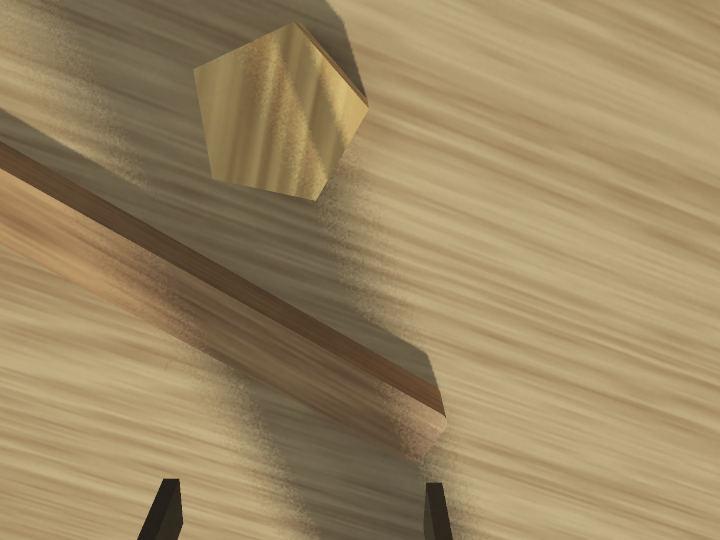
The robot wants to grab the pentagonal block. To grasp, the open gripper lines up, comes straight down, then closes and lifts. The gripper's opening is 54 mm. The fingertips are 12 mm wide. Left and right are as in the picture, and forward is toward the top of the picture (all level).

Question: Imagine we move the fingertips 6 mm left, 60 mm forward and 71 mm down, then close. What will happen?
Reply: It's held firmly, and lifts cleanly.
